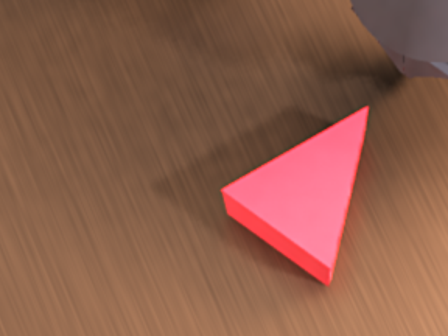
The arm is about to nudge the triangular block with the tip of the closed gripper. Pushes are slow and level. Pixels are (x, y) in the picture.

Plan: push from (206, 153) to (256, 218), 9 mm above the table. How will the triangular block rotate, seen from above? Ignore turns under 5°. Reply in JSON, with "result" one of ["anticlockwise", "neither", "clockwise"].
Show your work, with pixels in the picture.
In the picture, it goes mostly down.
The center of mass is at (306, 200). Projected to the push's height, it's at (306, 206).
The push's line passes left of the center of mass.
Pushing down, left of the center of mass, turns it counterclockwise.
Answer: {"result": "anticlockwise"}
